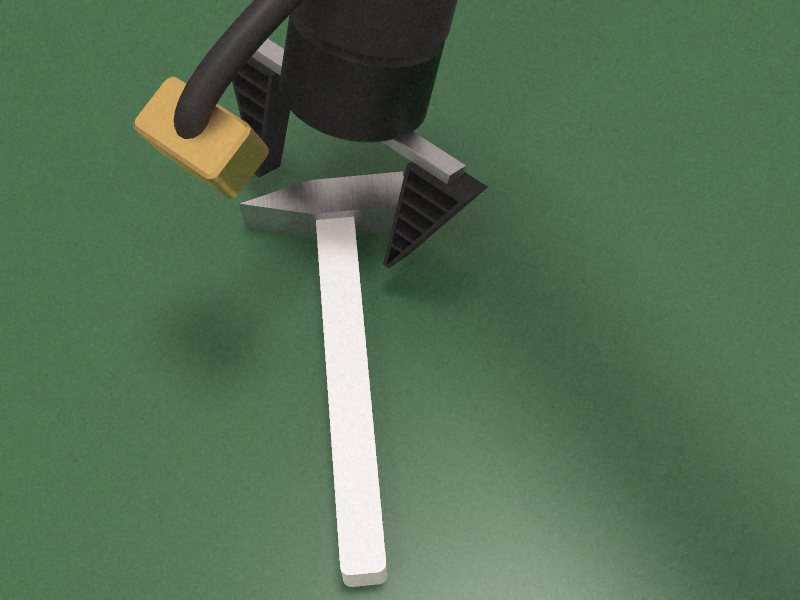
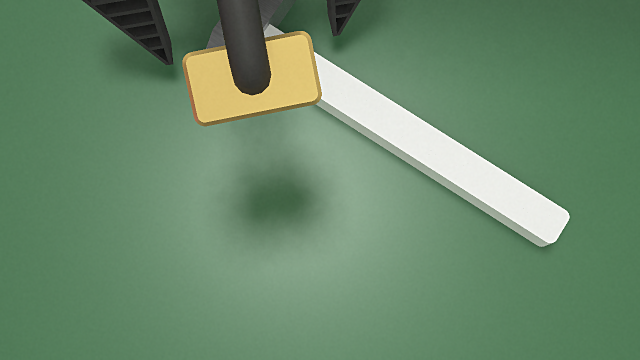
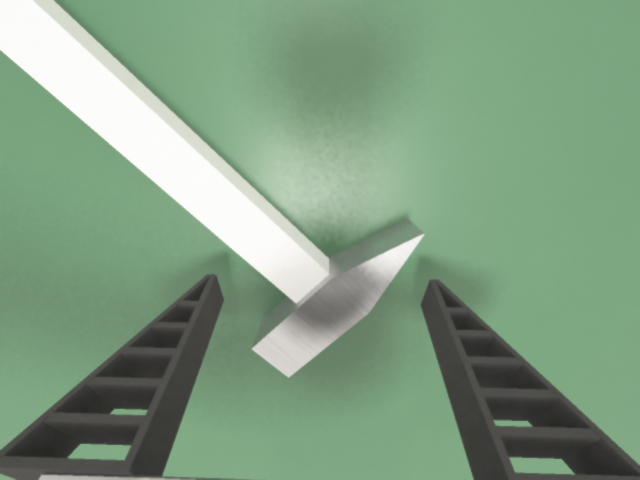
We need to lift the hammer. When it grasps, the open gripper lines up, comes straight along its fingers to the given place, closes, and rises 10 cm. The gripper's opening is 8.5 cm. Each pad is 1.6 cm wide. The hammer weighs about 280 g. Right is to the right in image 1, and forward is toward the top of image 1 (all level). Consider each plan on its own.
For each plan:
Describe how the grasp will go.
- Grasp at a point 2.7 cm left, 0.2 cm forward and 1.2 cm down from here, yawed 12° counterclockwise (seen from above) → A finger hits the hammer on the way in.
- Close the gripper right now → It slips out of the fingers as they lift.
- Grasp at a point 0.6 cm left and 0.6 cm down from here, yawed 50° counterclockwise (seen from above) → A finger hits the hammer on the way in.
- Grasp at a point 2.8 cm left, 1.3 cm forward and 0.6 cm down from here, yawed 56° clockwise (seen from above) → It's held firmly, and lifts cleanly.
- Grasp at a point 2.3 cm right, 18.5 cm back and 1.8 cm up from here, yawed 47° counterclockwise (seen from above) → The fingers miss it, and close on air.
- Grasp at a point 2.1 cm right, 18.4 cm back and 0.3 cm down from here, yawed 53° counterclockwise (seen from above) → It swings in the fingers, since they grip too far from its center of mass.
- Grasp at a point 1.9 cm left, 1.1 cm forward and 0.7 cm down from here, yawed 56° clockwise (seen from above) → It's held firmly, and lifts cleanly.
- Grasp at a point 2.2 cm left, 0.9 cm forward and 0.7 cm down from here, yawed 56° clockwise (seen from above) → It's held firmly, and lifts cleanly.
